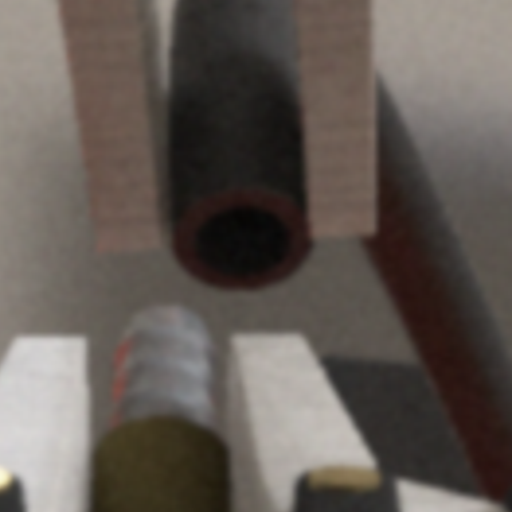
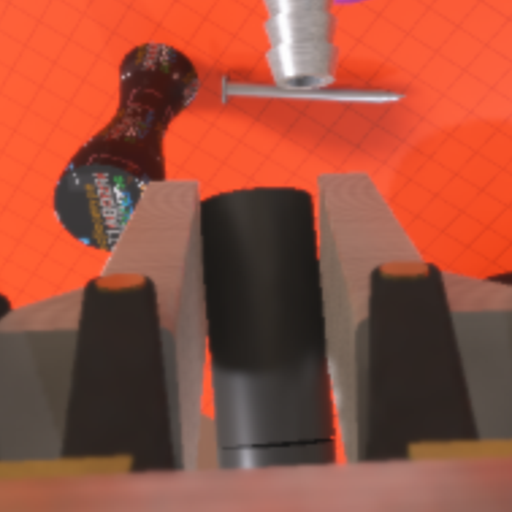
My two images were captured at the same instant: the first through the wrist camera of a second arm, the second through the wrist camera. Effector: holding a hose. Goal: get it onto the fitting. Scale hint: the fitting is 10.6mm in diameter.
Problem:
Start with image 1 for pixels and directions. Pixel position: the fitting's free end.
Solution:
[166, 334]

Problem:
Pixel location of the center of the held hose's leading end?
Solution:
[242, 242]

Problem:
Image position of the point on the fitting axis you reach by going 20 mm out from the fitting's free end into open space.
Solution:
[170, 211]

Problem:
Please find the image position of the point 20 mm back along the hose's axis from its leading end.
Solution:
[236, 129]

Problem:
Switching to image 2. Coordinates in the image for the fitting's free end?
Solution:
[305, 81]

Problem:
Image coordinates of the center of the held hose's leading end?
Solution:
[255, 199]

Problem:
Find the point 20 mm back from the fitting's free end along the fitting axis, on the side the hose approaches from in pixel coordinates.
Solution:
[314, 220]

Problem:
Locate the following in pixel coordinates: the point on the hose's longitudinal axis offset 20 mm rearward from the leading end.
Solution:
[267, 340]

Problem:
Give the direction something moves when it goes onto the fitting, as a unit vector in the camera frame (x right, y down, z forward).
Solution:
[-0.06, -0.99, 0.15]

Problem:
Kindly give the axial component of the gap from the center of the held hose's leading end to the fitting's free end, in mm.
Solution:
16.1

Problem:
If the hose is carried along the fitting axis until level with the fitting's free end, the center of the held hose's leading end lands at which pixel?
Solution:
[248, 88]

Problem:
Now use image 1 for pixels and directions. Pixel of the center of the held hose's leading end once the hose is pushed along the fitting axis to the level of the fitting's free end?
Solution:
[244, 342]

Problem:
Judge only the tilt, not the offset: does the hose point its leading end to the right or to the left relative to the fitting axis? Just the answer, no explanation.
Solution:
right

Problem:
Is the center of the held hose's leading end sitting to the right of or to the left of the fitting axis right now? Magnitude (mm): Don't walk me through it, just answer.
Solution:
8.2 mm right

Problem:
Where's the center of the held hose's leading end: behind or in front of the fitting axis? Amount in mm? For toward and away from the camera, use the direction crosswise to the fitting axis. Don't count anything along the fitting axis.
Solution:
1.1 mm behind

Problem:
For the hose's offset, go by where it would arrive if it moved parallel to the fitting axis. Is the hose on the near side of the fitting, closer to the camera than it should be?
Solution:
No

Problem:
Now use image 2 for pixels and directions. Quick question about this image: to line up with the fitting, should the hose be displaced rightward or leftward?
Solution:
It should be displaced rightward.

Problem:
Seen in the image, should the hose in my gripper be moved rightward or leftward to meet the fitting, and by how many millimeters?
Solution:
Rightward, 8.0 mm

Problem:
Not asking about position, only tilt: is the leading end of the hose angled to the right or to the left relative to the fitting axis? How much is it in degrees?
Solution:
2 degrees left
